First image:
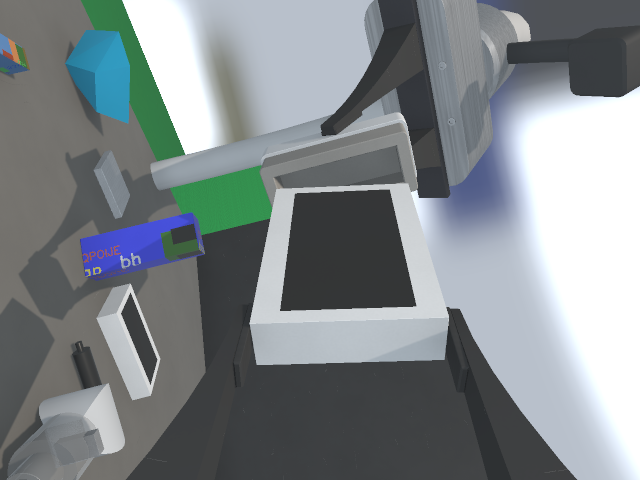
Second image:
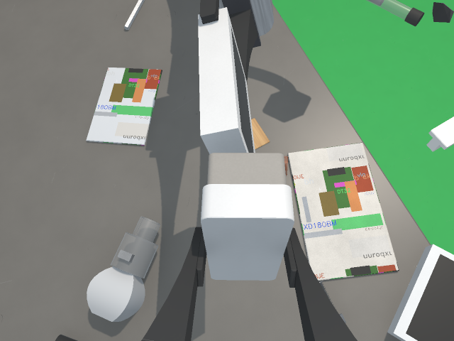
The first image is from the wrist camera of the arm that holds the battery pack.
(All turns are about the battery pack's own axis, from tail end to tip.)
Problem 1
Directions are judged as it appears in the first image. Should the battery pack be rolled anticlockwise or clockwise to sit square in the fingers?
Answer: Clockwise
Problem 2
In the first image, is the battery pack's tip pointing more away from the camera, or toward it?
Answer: Away
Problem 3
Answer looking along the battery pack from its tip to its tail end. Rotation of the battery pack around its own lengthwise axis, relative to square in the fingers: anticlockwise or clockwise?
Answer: Clockwise
